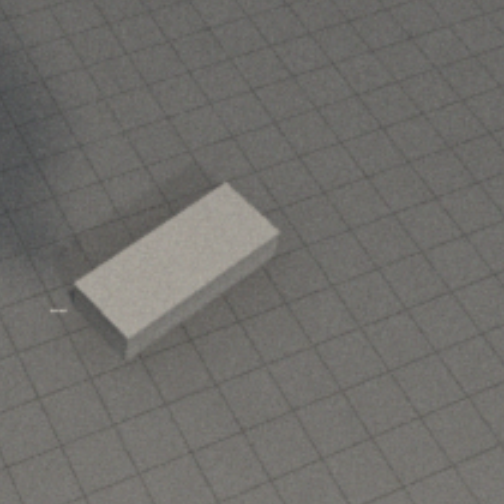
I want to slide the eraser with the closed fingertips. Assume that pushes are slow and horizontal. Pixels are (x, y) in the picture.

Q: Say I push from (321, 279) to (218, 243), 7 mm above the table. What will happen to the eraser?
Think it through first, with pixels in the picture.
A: In the picture, it goes mostly left.
The center of mass is at (177, 269).
The push's line passes above the center of mass.
Pushing left, above the center of mass, turns it counterclockwise.
Answer: It slides, and turns counterclockwise by about 30° (seen from above).
